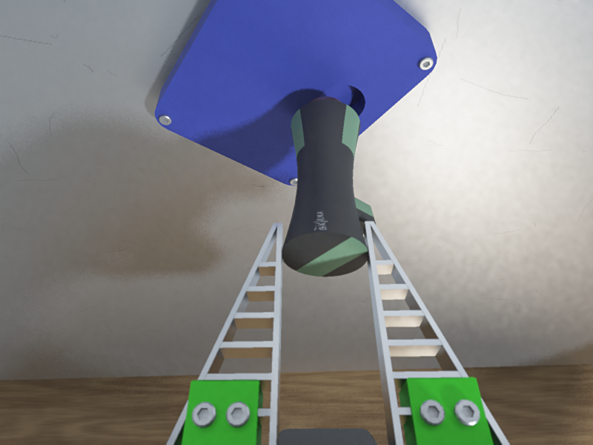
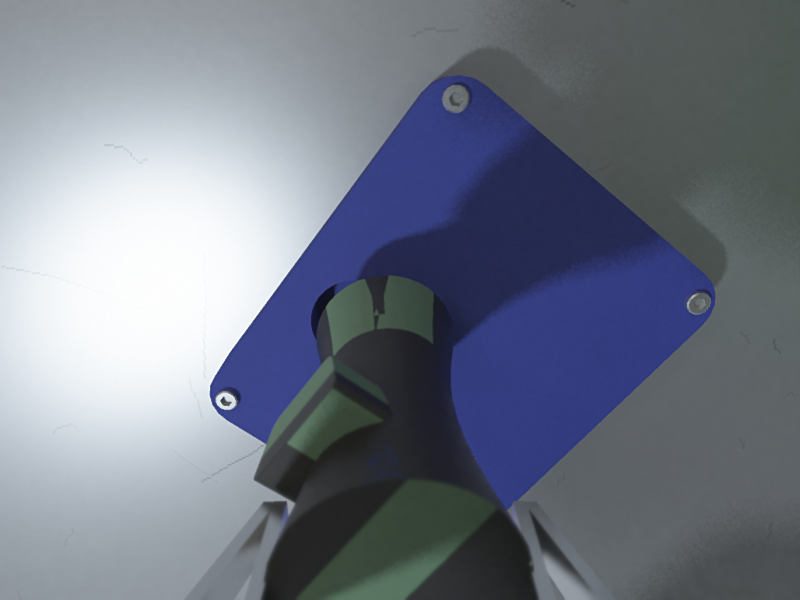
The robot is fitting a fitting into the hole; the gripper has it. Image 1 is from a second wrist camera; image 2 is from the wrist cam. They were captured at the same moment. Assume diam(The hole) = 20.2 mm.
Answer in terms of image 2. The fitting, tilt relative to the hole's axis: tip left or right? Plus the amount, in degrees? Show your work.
Tip at (384, 323)
50 mm back along its center line: (393, 471)
If it were straight, that would be at (375, 471)
The difference has a component of 18.0 px right
At about 7.4 px/mm, that's 18.0 / 7.4 = 2.4 mm
Its tail end leans asin(2.4 / 50) = 3° that way, so its tip points left
Final answer: left, 3°

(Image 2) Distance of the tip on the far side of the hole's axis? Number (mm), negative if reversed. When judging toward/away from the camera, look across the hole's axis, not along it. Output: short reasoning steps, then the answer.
Image 2: tip at (384, 323), hole at (355, 322)
Image 1: tip at (325, 113), hole at (341, 105)
Let g be the gap along the axis, d the offset away from image 2's camera, and s the offset to the right in image 2
s ≈ 6.3 mm
In image 2 it looks -1.0 mm out along the axis: 0.41 g + 0.91 d - 0.06 s = -1.0
In image 1 it looks 2.4 mm out along the axis: 0.64 g - 0.74 d - 0.21 s = 2.4
Solving: g = 3.3 mm, d = -2.2 mm
Final answer: -2.2

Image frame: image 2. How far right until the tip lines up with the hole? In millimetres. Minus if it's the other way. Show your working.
Tip at (384, 323), hole at (355, 322)
Gap along the axis ≈ 3.2 mm
Pushed straight in, it lands at (385, 317)
Its miss has a component of 28.3 px right
Scale that way ≈ 4.48 px/mm
Offset = 28.3 / 4.48 = 6.3 mm
Final answer: -6.3
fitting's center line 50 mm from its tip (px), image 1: (324, 209)
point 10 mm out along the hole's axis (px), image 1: (342, 121)
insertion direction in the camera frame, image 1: [0.00, -0.82, 0.58]
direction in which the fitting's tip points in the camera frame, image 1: [0.04, -0.82, 0.57]
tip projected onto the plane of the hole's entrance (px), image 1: (325, 107)
